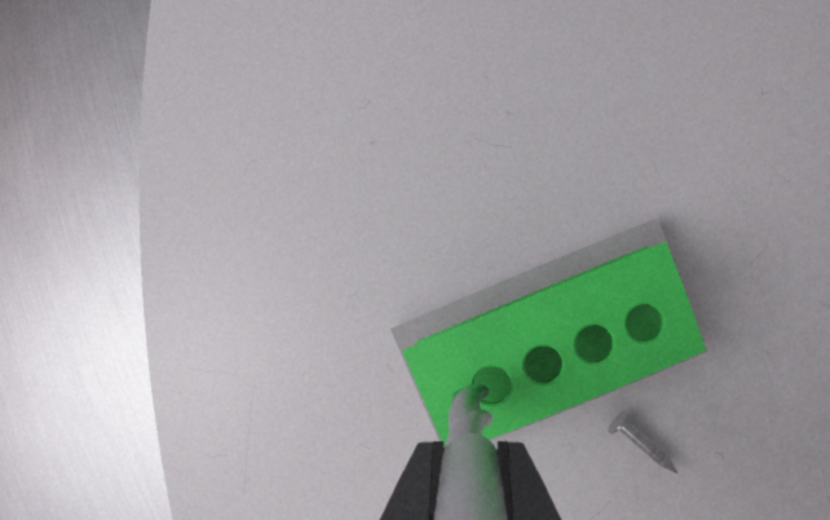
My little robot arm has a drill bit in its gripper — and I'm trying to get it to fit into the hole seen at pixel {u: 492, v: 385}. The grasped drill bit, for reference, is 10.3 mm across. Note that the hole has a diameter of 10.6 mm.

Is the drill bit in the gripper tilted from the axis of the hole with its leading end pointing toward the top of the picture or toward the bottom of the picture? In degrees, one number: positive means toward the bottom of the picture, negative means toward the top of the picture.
-2
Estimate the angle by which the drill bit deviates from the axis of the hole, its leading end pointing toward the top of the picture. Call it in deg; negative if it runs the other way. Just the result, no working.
2
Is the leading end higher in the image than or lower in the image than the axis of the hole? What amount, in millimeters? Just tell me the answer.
Lower, 1.8 mm
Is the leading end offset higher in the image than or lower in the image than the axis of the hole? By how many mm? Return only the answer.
Lower, 1.8 mm
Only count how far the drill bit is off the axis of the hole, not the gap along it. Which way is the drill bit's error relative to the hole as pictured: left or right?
Left
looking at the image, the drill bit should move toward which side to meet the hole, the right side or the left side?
the right side
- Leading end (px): (470, 394)
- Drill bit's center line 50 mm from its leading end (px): (470, 456)
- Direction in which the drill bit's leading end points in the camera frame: [0.00, -0.15, 0.99]
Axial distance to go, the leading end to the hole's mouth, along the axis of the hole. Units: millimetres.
Can't tell exactly when looking along the axis: probably 0 to 8 mm. A side view would settle it.
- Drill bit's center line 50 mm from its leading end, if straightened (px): (447, 448)
